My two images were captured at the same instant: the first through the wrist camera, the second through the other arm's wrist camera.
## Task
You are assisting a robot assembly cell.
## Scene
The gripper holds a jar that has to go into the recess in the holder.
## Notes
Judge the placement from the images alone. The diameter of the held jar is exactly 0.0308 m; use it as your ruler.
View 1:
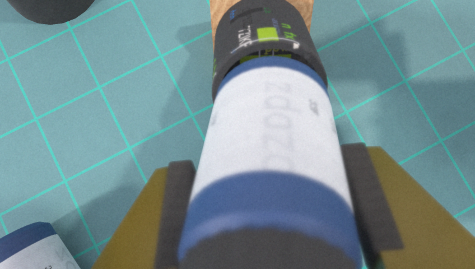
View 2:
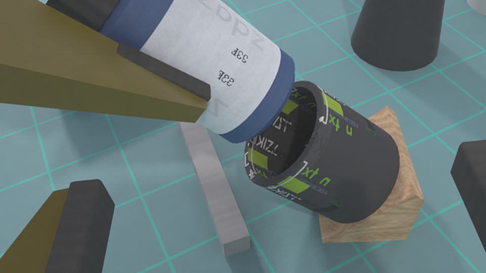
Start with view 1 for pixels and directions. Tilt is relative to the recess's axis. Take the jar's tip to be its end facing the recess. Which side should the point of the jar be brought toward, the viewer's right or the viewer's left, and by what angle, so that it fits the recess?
The viewer's left, 6.3°

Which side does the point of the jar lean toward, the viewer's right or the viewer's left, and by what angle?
The viewer's right, 6.3°

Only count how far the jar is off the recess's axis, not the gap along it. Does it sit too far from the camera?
No.

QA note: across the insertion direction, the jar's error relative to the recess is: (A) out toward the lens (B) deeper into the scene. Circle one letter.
A

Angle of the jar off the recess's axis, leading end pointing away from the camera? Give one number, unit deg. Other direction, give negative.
+2.1

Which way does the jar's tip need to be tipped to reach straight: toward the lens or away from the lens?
Toward the lens, by 2.1°.
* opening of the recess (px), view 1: x=269, y=94
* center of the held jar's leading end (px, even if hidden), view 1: x=271, y=103
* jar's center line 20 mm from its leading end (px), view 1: x=270, y=153
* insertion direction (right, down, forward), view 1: [-0.03, -0.66, 0.75]
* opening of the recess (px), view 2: x=280, y=131
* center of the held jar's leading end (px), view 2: x=262, y=102
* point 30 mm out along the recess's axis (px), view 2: x=203, y=88
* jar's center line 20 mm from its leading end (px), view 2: x=210, y=64
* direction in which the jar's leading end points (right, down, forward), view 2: [0.76, 0.50, 0.42]
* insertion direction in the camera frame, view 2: [0.77, 0.41, 0.49]
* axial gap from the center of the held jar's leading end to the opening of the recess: 12.3 mm
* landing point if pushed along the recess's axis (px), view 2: x=292, y=119
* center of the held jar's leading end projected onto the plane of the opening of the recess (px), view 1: x=267, y=79
